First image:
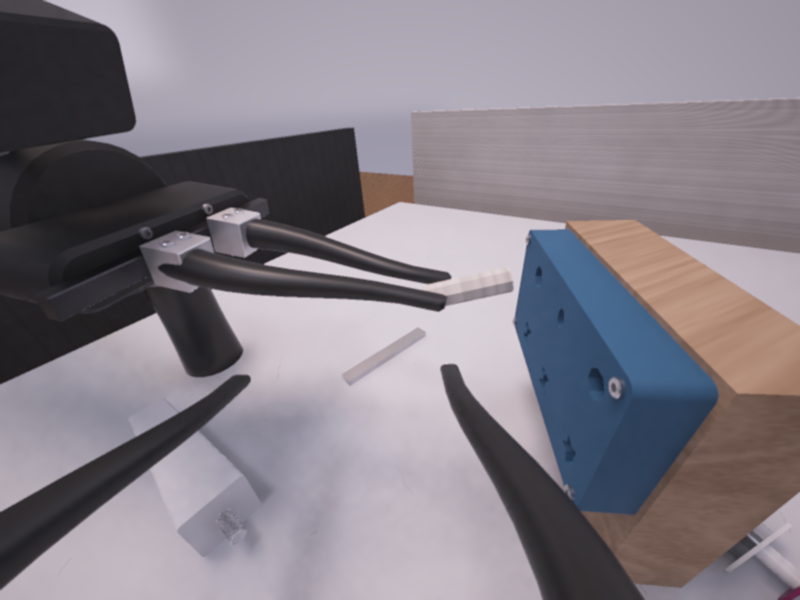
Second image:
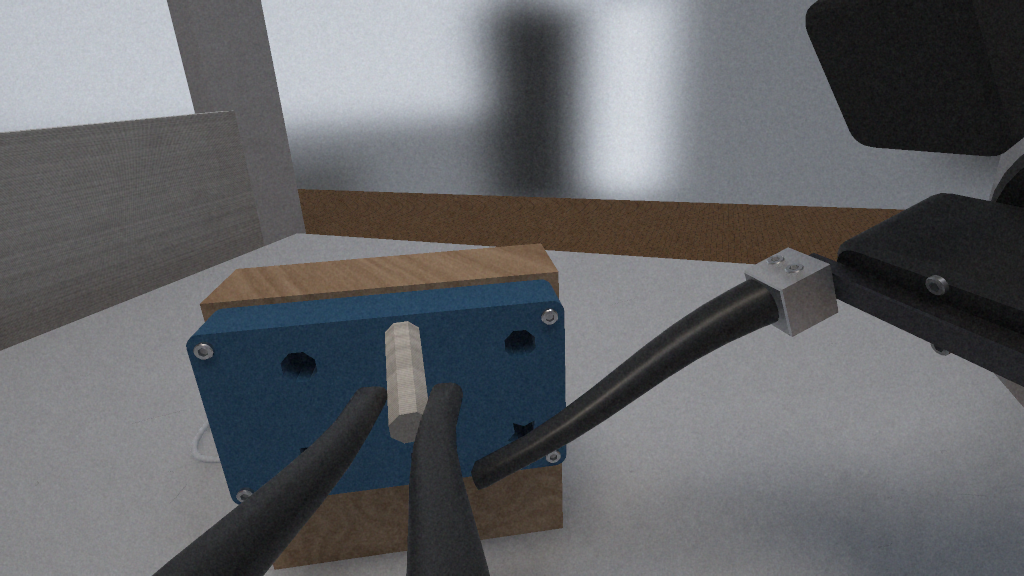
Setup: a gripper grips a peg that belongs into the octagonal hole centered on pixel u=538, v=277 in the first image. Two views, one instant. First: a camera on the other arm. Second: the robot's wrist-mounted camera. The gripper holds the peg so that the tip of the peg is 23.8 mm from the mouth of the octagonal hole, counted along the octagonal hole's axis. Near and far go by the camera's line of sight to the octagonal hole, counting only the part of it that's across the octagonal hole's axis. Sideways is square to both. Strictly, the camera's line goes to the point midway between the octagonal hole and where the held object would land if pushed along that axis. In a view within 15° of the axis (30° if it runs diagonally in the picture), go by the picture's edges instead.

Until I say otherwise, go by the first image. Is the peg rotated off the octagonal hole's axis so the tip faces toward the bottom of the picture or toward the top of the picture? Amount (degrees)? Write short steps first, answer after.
Tip at (510, 279)
20 mm back along its center line: (461, 290)
If it were straight, that would be at (460, 279)
The difference has a component of 10.8 px toward the bottom of the picture
At about 2.43 px/mm, that's 10.8 / 2.43 = 4.4 mm
Its rear end leans asin(4.4 / 20) = 13° that way, so its tip points toward the top of the picture
So: up, 13 deg
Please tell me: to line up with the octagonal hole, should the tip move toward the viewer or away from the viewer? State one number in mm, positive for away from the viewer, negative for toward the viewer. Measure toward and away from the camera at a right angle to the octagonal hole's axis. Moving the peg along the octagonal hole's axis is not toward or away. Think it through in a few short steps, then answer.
The first image: tip at (510, 279), octagonal hole at (538, 277)
The second image: tip at (402, 335), octagonal hole at (299, 367)
Let g be the gap along the axis, d the offset away from the first image's camera, and s the offset downward in the first image
s ≈ 1.0 mm
In the first image it looks 10.6 mm out along the axis: 0.96 g + 0.28 d = 10.6
In the second image it looks -18.6 mm out along the axis: 0.53 g + 0.73 d + 0.42 s = -18.6
Solving: g = 23.6 mm, d = -43.2 mm
So: 43.2
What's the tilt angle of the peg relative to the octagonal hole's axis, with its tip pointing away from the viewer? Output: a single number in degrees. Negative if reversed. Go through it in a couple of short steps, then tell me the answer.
If it were straight, the peg would be seen about 78° from end-on
It's seen about 80° from end-on
Its rear end leans 80 - 78 = 2° away from the viewer, so its tip points toward the viewer
So: -2
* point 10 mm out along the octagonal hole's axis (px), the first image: (519, 277)
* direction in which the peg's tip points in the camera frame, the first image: [0.97, -0.21, -0.14]
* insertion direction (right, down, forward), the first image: [0.99, 0.01, -0.10]
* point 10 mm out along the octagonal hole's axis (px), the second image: (291, 383)
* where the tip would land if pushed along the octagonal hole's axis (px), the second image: (407, 303)
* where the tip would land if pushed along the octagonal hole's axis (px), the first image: (571, 279)
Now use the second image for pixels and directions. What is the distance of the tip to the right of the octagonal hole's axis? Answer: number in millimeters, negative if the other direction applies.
26.9
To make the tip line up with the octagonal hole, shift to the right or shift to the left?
left
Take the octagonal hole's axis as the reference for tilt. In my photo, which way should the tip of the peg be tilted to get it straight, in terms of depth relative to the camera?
Away from the camera
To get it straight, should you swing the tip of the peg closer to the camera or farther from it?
farther
